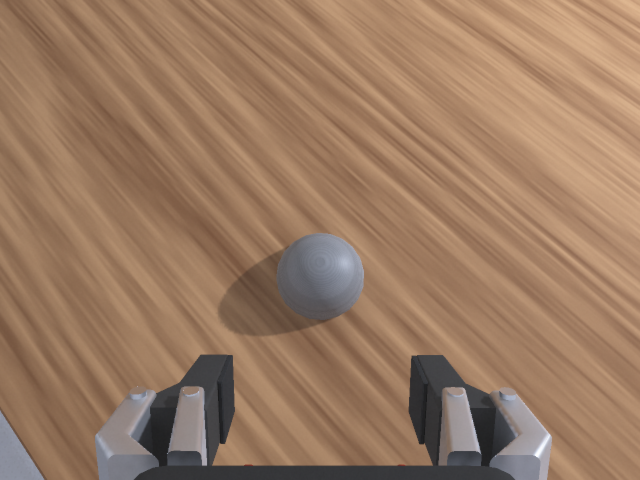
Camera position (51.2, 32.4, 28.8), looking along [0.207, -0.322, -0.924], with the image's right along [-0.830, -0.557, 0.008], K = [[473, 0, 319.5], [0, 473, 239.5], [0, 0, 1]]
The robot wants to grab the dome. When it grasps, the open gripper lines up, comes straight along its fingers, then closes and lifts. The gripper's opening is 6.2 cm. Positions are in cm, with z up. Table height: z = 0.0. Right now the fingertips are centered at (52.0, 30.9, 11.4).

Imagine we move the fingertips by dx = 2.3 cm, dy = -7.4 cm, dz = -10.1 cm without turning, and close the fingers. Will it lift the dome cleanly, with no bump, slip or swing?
No

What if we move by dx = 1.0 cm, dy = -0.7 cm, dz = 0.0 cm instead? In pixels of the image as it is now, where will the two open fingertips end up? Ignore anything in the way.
(223, 349) and (394, 349)

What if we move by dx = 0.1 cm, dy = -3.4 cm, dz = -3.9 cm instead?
(291, 326) and (428, 326)
